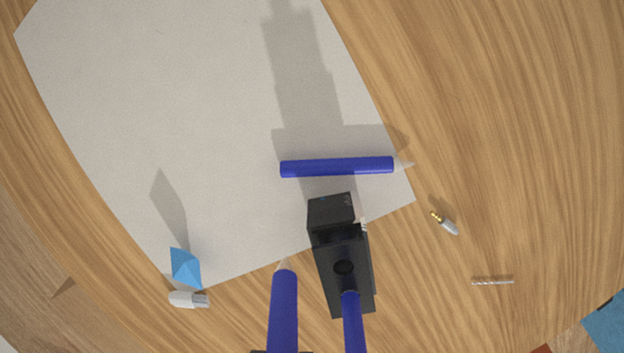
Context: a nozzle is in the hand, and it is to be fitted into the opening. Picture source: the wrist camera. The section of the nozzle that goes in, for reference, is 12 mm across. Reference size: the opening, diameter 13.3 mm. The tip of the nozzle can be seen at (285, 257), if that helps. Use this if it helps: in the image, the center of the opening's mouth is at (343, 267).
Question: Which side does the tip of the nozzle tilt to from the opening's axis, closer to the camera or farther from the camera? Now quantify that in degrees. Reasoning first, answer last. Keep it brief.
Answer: If it were straight, the nozzle would be seen about 39° from end-on
It's seen about 37° from end-on
Its tail end leans 39 - 37 = 2° closer to the camera, so its tip points farther from the camera
Final answer: Farther, 2°
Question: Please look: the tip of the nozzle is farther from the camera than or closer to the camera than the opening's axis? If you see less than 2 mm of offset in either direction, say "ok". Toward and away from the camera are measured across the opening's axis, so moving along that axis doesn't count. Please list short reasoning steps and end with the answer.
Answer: Tip at (285, 257), opening at (343, 267)
Gap along the axis ≈ 17.8 mm
Pushed straight in, it lands at (288, 238)
Its miss has a component of 29.1 px closer to the camera
Scale that way ≈ 1.31 px/mm
Offset = 29.1 / 1.31 = 22.2 mm
Final answer: Closer
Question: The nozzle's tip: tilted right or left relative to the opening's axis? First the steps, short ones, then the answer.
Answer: Tip at (285, 257)
50 mm back along its center line: (282, 329)
If it were straight, that would be at (276, 330)
The difference has a component of 6.7 px right
At about 2.42 px/mm, that's 6.7 / 2.42 = 2.8 mm
Its tail end leans asin(2.8 / 50) = 3° that way, so its tip points left
Final answer: Left
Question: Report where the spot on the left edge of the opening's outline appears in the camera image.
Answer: (332, 267)
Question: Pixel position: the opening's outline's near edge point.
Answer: (344, 259)
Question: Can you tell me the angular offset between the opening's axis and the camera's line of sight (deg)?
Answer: 41°
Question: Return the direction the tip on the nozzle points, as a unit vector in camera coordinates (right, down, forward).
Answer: [-0.04, -0.39, 0.92]
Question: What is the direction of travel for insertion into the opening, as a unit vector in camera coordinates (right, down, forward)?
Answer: [0.01, -0.40, 0.92]
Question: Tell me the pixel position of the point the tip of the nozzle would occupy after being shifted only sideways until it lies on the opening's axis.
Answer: (345, 287)
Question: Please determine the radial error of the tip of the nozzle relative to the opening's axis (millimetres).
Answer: 40.0 mm
